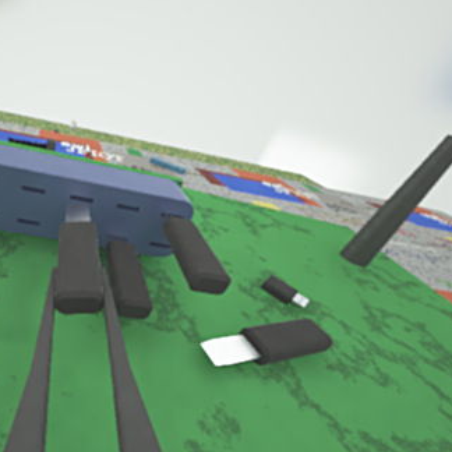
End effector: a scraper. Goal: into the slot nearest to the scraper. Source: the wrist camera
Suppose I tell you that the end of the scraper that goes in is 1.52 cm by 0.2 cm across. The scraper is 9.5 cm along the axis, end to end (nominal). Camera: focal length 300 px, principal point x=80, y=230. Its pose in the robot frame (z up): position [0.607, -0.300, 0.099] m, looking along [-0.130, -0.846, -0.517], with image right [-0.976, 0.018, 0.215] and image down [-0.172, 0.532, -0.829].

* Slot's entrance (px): x=81, y=199
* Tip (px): x=77, y=204
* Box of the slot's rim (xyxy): [69, 194, 93, 203]
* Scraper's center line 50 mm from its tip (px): x=78, y=245
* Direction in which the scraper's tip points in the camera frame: [-0.02, -0.53, 0.85]
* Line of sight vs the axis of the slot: 26.3 degrees
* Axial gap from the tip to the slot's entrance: 5.3 mm
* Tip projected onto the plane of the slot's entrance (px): x=77, y=201

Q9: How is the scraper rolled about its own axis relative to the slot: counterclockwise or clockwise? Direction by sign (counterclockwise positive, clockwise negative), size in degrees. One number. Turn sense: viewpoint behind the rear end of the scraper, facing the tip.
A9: 13.0

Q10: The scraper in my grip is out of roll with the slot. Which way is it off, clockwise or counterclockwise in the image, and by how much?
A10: Counterclockwise, by 13.0°.

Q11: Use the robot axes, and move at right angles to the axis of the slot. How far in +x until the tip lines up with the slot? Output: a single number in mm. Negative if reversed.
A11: -2.6

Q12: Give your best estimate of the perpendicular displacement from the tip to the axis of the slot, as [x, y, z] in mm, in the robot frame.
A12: [-2.6, 0.0, 2.2]

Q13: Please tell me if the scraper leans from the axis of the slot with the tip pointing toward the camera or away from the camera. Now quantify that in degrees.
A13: 0.0 degrees

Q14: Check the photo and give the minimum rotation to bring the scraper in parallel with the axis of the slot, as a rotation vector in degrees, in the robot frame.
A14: [0, 0, 0]

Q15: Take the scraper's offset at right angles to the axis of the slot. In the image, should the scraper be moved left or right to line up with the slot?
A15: Right
